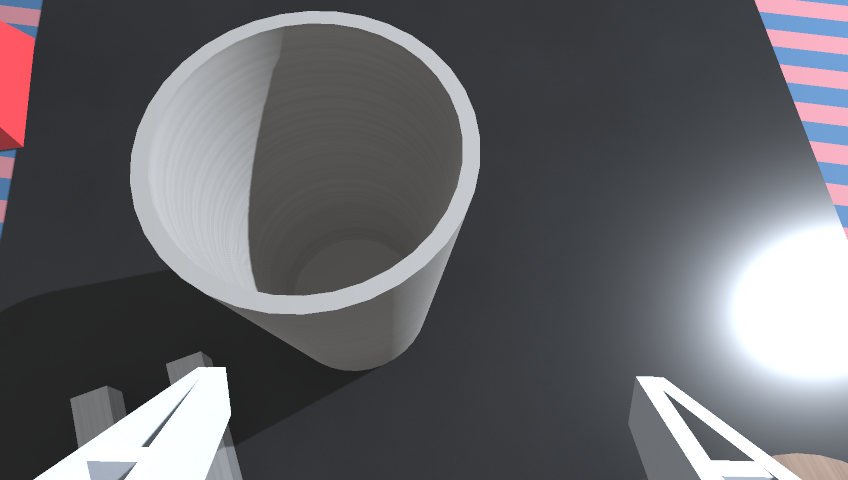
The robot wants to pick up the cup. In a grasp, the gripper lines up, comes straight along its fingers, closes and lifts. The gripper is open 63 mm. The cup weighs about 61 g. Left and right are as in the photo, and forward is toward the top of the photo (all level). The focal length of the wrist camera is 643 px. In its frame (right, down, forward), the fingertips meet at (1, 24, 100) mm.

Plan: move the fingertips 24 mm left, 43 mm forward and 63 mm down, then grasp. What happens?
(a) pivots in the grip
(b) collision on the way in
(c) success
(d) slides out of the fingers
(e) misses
c

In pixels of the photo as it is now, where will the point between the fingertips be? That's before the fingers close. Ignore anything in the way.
(341, 274)
